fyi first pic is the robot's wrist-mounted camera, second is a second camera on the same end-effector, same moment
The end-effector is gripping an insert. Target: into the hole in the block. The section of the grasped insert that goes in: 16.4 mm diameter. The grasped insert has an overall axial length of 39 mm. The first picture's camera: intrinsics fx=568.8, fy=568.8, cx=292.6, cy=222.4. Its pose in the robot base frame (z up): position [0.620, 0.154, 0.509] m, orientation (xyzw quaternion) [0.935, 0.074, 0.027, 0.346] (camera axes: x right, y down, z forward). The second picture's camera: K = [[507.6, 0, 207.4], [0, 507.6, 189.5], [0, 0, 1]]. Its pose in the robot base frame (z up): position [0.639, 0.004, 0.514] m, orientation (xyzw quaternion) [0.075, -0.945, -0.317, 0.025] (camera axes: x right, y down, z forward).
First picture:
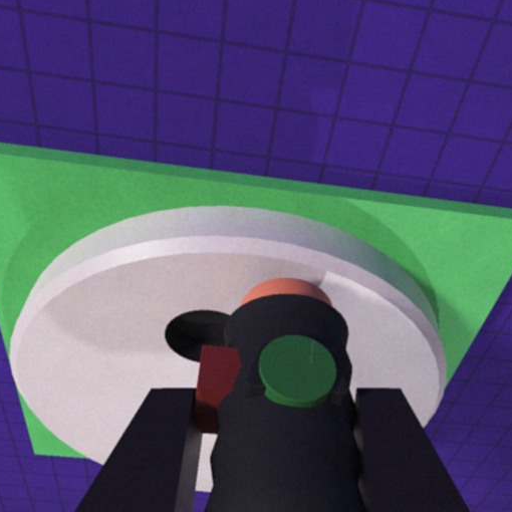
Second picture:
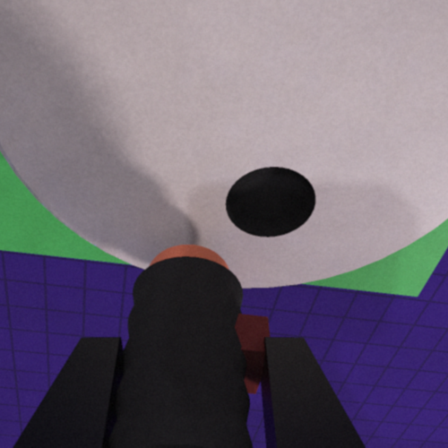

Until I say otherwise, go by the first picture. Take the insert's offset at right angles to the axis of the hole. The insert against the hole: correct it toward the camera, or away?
away
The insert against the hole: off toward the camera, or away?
toward the camera
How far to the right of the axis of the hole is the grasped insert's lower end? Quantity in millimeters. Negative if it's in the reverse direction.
14.1
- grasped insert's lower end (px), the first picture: (286, 308)
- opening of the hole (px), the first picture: (208, 338)
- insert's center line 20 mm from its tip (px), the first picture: (285, 411)
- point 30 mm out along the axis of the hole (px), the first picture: (186, 490)
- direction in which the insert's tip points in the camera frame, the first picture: [-0.01, -0.65, 0.76]
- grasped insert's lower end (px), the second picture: (188, 273)
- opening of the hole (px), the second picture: (270, 203)
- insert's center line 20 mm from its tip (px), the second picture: (184, 360)
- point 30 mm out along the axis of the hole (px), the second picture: (291, 334)
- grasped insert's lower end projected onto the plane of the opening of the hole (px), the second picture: (189, 257)
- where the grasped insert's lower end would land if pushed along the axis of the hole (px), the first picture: (286, 289)
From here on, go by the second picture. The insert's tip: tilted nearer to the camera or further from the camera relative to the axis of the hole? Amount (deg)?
0 deg
